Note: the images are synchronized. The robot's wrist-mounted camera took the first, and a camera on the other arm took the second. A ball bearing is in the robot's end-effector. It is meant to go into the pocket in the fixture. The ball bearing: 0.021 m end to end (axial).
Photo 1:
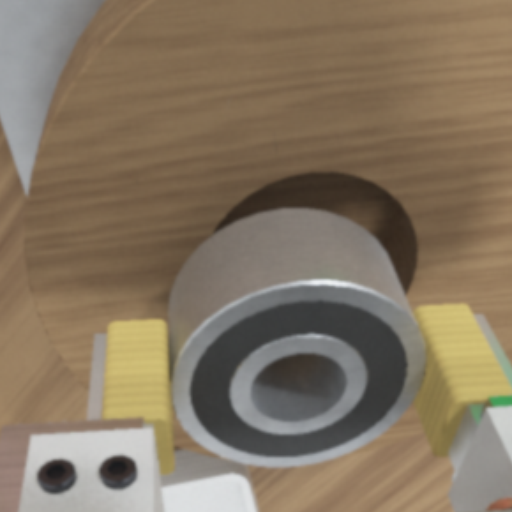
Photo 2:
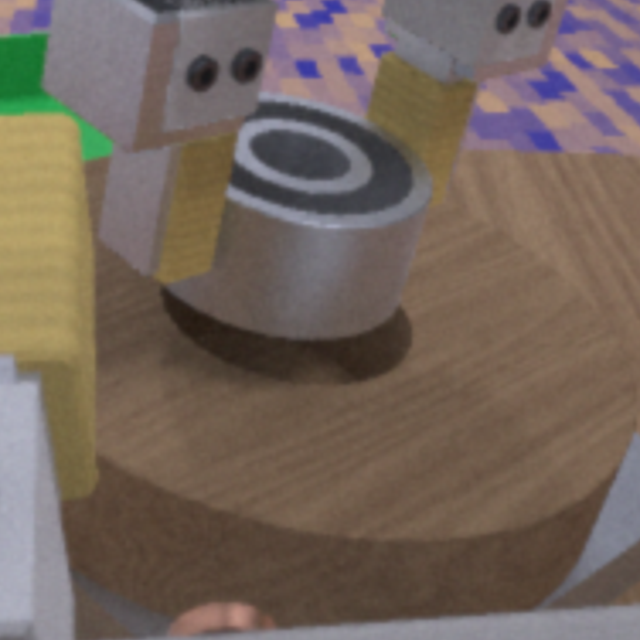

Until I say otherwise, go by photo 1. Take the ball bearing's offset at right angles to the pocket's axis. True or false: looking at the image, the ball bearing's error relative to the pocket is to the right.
False
